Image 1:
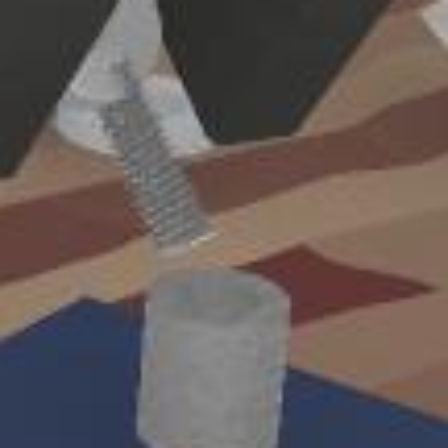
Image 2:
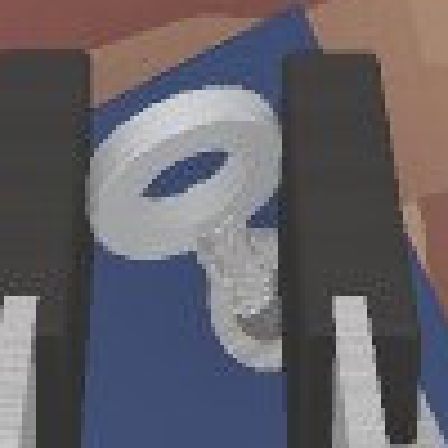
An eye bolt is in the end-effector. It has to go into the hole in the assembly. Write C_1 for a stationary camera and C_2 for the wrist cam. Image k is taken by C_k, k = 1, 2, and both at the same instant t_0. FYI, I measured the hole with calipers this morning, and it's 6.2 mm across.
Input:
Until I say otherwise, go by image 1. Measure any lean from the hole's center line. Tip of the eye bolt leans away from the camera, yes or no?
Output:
No

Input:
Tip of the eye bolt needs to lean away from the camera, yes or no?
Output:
Yes

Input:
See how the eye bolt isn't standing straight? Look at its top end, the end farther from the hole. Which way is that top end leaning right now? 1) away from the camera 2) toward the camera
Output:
1

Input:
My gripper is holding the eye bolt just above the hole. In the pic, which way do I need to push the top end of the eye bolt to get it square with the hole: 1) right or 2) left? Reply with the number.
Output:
1

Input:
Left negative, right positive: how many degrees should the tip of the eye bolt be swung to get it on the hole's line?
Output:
-30°

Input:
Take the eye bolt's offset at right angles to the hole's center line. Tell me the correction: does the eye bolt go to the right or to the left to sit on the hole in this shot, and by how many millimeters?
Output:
To the right, 2.5 millimeters
